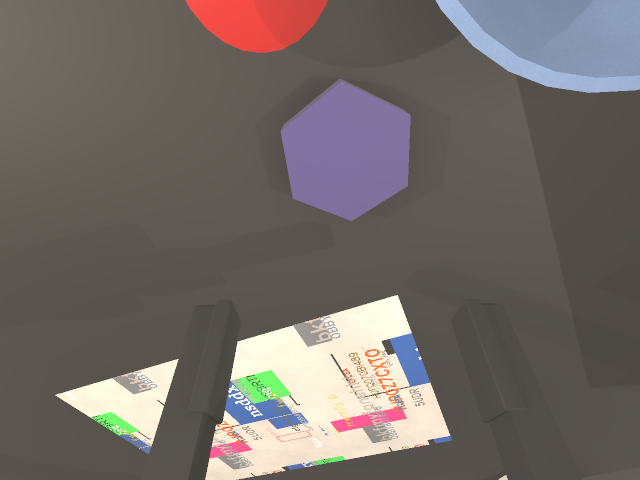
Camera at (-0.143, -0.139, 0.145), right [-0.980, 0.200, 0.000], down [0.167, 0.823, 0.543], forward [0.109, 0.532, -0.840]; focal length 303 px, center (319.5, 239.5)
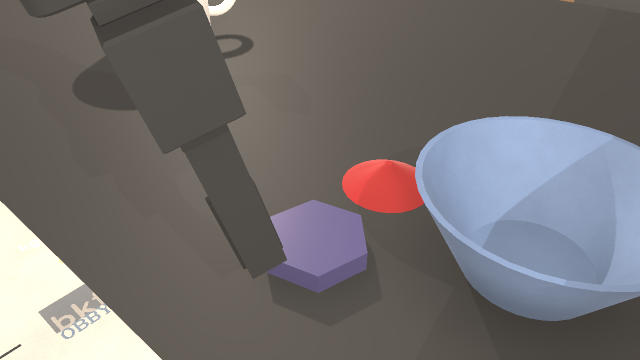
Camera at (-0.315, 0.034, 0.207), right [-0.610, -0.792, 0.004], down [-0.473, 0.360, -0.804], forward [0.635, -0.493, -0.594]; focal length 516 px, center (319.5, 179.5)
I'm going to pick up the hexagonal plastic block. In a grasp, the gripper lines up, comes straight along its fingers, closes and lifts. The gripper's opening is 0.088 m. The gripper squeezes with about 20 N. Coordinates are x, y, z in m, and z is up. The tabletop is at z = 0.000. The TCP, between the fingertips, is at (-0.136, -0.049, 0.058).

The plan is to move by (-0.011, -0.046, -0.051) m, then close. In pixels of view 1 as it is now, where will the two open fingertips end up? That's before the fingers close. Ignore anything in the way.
(250, 156) and (442, 154)

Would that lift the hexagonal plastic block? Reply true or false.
true
